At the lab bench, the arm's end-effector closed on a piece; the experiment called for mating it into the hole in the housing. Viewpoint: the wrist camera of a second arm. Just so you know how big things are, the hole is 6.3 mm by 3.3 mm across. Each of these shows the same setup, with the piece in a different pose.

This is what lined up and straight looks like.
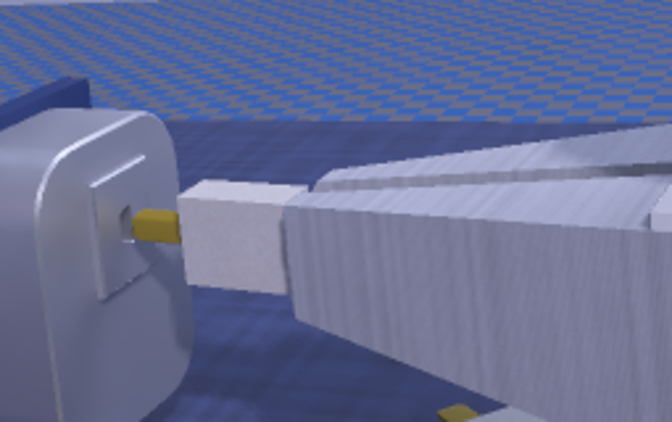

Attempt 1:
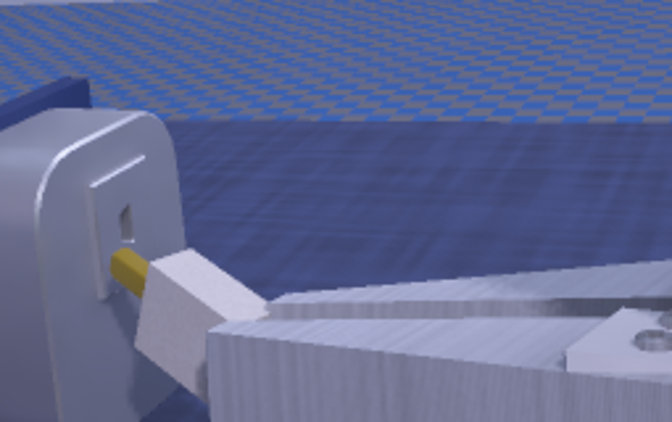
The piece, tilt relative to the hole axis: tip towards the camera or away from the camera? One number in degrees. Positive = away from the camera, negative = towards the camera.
+9
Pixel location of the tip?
[115, 261]

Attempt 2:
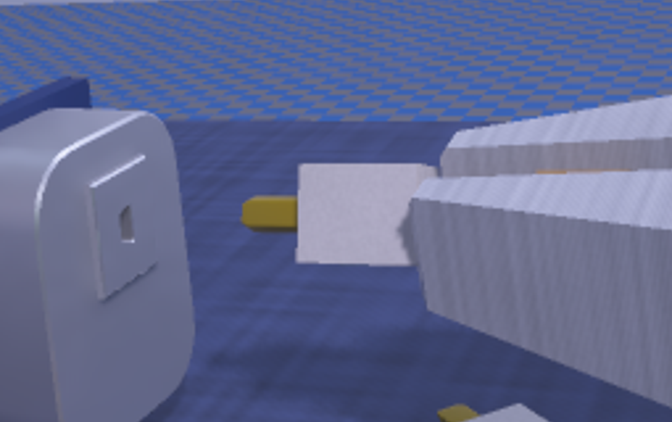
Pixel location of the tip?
[244, 213]

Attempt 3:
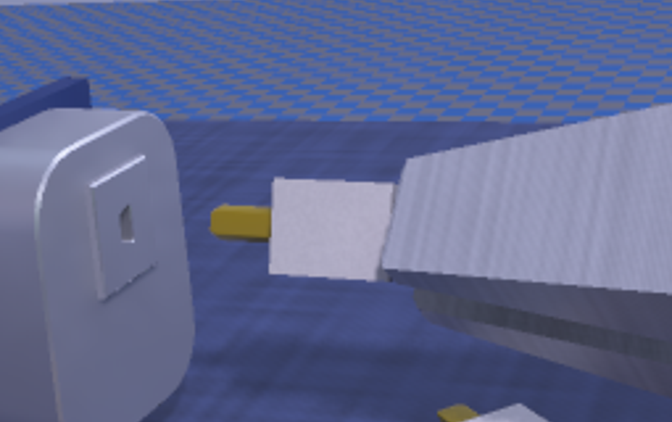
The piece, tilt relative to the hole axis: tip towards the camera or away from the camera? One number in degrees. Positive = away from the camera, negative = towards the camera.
-9
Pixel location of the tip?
[212, 222]

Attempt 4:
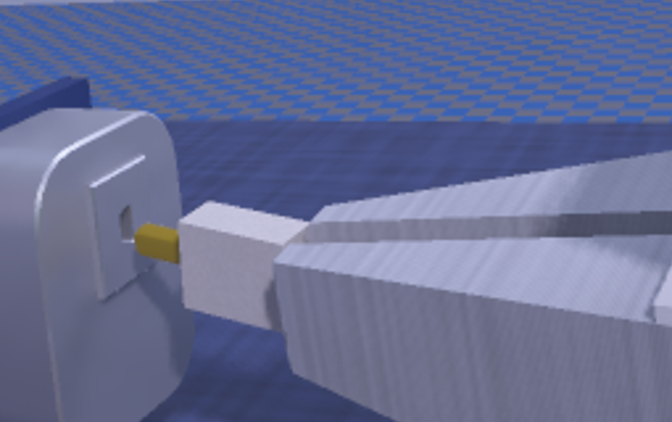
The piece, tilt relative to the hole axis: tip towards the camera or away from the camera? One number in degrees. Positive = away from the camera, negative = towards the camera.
+2
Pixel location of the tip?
[138, 240]

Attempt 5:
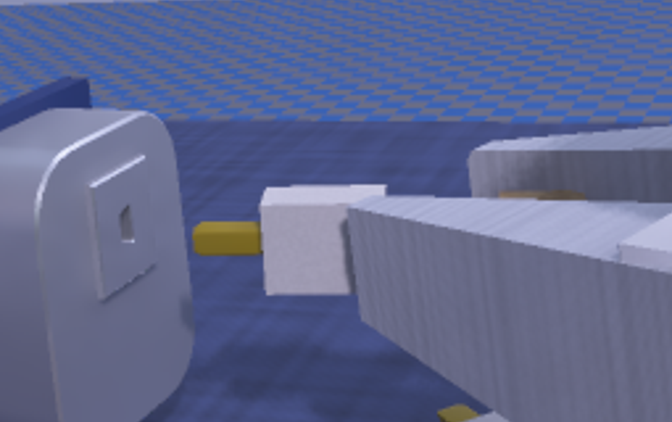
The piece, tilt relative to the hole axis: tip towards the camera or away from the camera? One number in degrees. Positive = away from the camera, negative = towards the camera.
-21
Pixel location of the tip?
[194, 241]

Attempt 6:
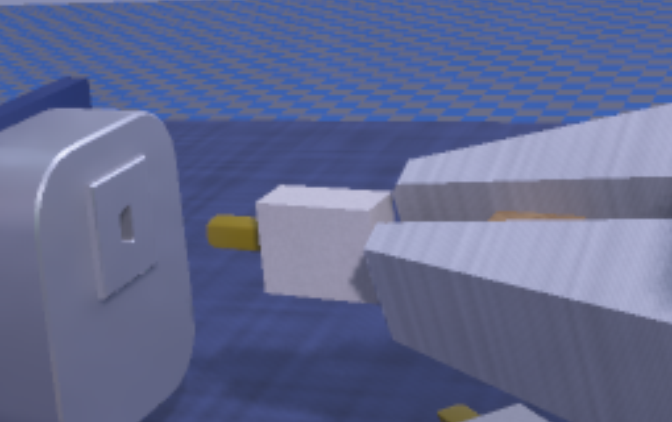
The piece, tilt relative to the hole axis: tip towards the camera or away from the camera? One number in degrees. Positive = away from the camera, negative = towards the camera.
0
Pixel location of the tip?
[210, 233]

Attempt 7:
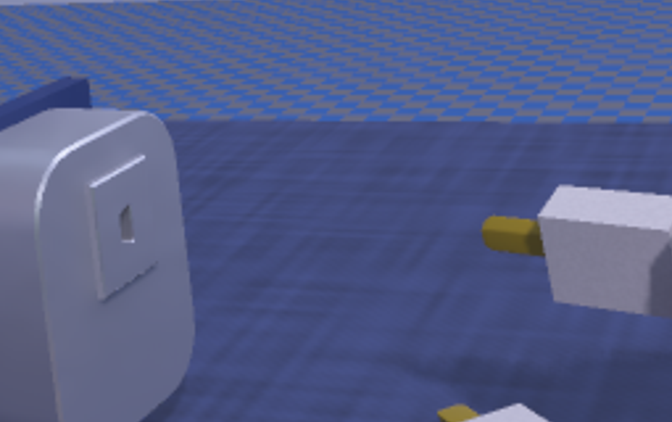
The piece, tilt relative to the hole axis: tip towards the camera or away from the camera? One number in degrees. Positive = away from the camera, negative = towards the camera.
+5
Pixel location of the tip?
[485, 234]
